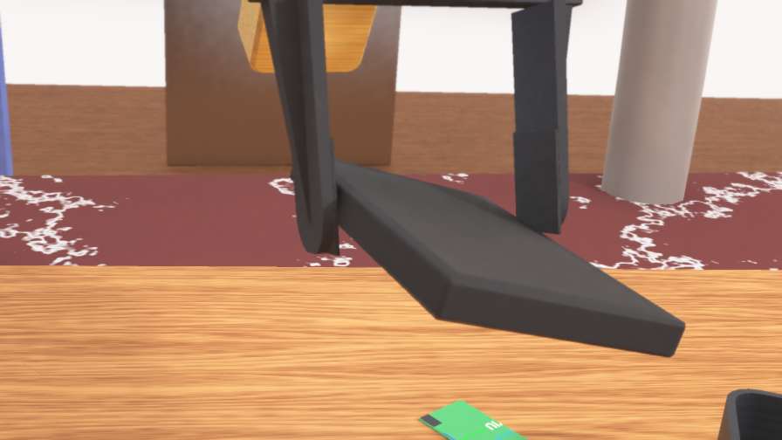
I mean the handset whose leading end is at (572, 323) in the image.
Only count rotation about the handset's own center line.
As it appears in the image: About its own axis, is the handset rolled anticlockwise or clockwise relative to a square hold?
clockwise
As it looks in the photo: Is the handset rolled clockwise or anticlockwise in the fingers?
clockwise
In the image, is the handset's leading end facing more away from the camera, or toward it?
toward
